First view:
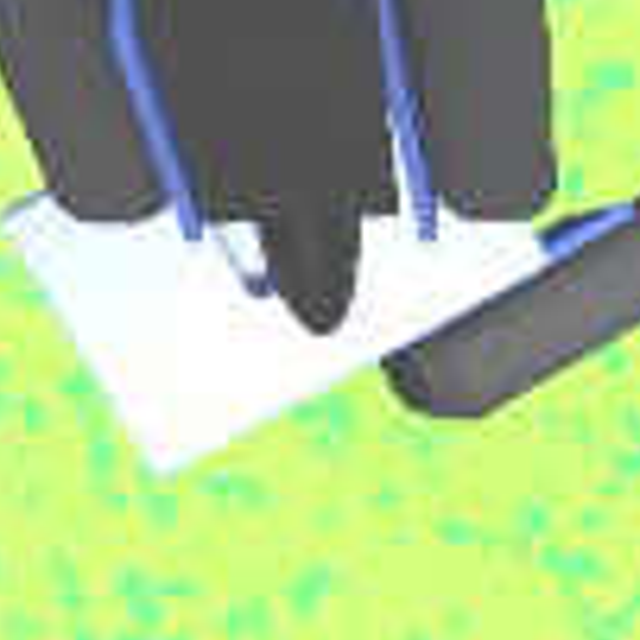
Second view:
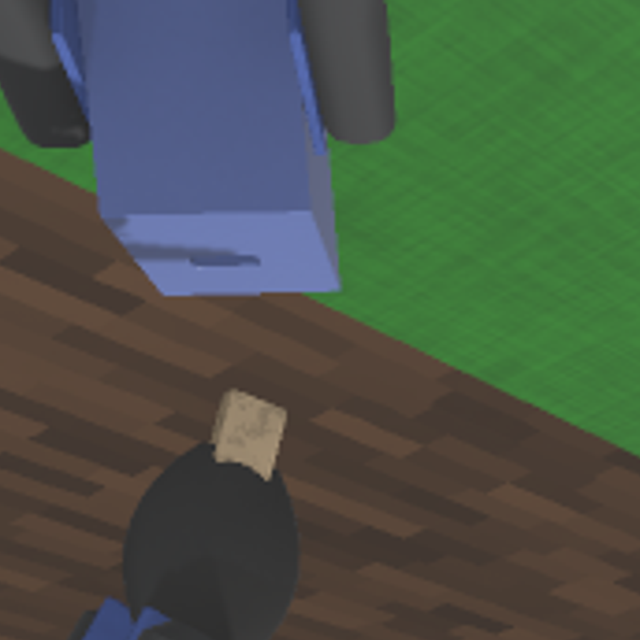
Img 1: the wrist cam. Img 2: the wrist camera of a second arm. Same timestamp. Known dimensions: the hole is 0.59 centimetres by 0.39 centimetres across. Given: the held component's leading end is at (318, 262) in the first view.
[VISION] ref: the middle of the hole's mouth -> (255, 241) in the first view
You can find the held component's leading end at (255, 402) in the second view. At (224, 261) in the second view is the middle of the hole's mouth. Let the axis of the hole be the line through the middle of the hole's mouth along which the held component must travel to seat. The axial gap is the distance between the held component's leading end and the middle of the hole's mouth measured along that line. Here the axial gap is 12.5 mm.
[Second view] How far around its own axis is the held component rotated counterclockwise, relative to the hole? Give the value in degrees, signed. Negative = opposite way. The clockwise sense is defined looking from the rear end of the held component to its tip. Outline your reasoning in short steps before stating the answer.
Across its tip, its midline runs from (227, 390) to (283, 413)
Matched to the hole, that would run from (226, 393) to (284, 410)
So it's rolled about 24° clockwise
Answer: -24
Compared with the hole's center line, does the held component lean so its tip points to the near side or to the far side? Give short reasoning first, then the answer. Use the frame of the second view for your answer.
If it were straight, the held component would be seen about 81° from end-on
It's seen about 78° from end-on
Its rear end leans 81 - 78 = 3° to the near side, so its tip points to the far side
Answer: Far side
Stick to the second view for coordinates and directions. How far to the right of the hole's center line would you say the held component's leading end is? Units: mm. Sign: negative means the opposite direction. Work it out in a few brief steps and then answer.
Tip at (255, 402), hole at (224, 261)
Gap along the axis ≈ 12.5 mm
Pushed straight in, it lands at (241, 254)
Its miss has a component of 17.7 px right
Scale that way ≈ 11.79 px/mm
Offset = 17.7 / 11.79 = 1.5 mm
Answer: 1.5
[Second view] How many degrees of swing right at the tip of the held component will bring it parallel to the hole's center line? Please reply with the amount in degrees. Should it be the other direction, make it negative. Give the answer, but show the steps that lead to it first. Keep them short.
Tip at (255, 402)
10 mm back along its center line: (226, 511)
If it were straight, that would be at (266, 517)
The difference has a component of 39.4 px left
At about 11.66 px/mm, that's 39.4 / 11.66 = 3.4 mm
Its rear end leans asin(3.4 / 10) = 20° that way, so its tip points right
Answer: -20
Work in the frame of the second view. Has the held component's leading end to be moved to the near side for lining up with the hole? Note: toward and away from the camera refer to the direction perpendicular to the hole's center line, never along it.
No
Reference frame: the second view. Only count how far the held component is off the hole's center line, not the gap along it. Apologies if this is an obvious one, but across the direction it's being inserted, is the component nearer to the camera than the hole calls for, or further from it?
nearer
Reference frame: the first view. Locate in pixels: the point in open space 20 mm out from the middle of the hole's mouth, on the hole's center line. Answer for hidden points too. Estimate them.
(265, 261)
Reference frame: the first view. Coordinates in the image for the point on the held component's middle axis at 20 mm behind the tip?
(294, 144)
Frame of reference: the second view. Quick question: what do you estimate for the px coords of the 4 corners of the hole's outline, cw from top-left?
(186, 257), (255, 255), (261, 266), (194, 267)
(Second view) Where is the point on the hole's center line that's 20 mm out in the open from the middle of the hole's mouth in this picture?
(247, 492)
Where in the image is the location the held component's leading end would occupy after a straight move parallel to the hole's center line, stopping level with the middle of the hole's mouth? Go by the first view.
(308, 250)
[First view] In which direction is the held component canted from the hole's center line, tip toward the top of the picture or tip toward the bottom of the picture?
Down
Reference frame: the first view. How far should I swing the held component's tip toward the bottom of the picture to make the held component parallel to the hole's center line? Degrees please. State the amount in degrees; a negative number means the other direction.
-20
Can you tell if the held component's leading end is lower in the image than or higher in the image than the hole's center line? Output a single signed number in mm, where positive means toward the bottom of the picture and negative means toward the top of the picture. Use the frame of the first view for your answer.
0.5
